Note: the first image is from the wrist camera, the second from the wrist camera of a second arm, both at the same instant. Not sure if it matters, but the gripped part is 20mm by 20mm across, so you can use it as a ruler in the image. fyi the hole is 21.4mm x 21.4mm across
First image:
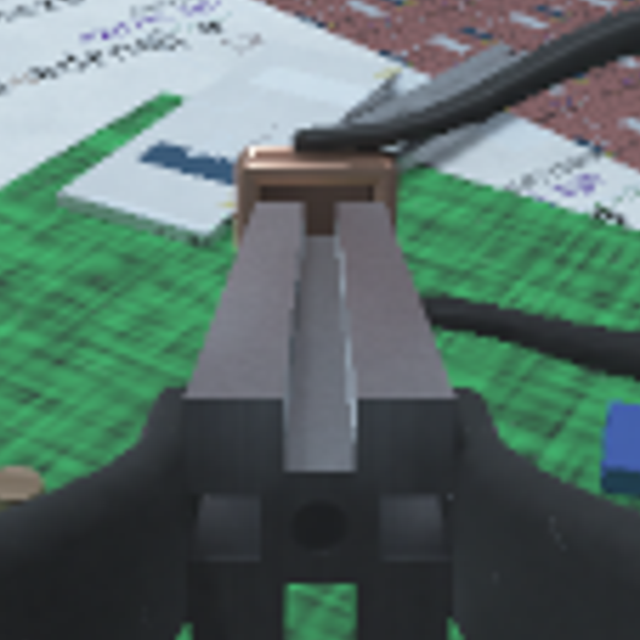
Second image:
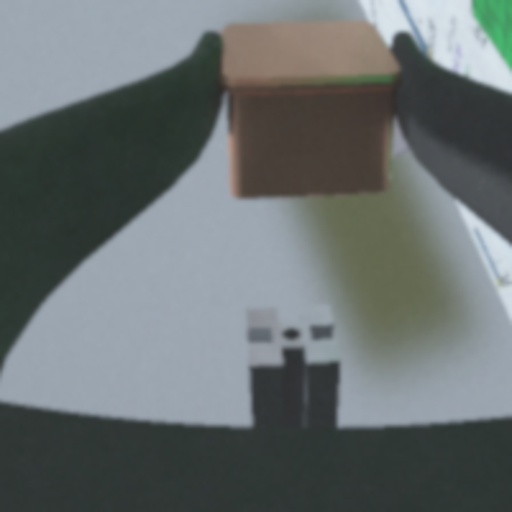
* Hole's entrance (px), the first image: (316, 242)
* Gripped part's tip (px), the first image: (320, 264)
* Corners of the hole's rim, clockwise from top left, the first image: (259, 185), (374, 185), (373, 298), (259, 298)
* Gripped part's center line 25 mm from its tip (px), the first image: (320, 290)
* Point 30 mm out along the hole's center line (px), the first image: (316, 266)
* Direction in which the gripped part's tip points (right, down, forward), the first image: [-0.01, -0.15, 0.99]
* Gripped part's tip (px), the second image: (291, 334)
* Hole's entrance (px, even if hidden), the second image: (304, 159)
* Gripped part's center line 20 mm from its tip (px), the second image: (291, 391)
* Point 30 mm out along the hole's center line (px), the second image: (303, 278)
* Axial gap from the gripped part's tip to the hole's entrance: 46.1 mm
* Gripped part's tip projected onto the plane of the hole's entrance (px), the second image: (290, 161)
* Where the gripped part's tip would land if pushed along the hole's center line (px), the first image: (320, 227)
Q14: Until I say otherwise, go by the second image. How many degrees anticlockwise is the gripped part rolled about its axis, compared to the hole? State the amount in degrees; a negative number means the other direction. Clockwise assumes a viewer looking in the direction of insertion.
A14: 0.0
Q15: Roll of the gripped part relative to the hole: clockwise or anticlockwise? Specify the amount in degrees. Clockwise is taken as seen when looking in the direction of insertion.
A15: 0.0°
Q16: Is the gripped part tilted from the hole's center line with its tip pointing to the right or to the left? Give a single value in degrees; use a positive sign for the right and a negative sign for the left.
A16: 0.0
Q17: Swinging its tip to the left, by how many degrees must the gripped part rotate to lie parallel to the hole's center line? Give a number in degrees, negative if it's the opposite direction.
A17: 0.0
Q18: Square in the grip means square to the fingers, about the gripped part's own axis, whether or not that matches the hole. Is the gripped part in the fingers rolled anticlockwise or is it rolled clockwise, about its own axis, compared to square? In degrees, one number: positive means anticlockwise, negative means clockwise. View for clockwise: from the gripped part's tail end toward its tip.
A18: 0.0
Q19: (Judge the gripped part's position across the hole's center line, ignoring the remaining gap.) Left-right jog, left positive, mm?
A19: -2.7 mm
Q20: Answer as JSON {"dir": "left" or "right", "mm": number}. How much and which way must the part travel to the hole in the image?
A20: {"dir": "right", "mm": 2.7}
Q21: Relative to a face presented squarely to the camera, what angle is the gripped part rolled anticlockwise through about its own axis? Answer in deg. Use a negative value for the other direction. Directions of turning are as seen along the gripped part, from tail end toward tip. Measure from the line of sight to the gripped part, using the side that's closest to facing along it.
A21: -4.4
